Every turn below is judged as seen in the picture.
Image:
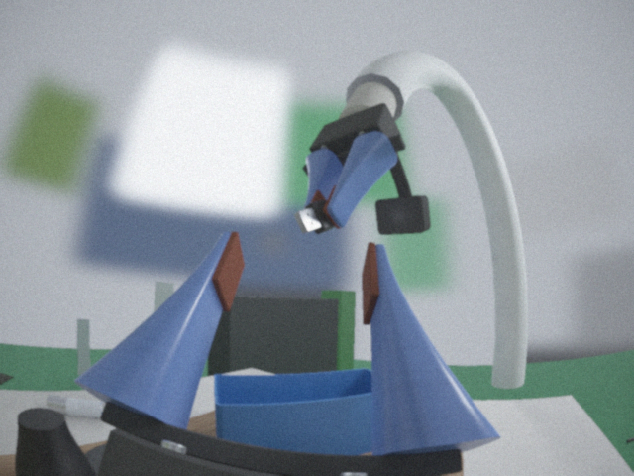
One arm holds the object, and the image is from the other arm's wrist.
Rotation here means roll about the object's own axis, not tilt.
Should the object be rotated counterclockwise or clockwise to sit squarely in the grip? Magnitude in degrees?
clockwise, 16 deg
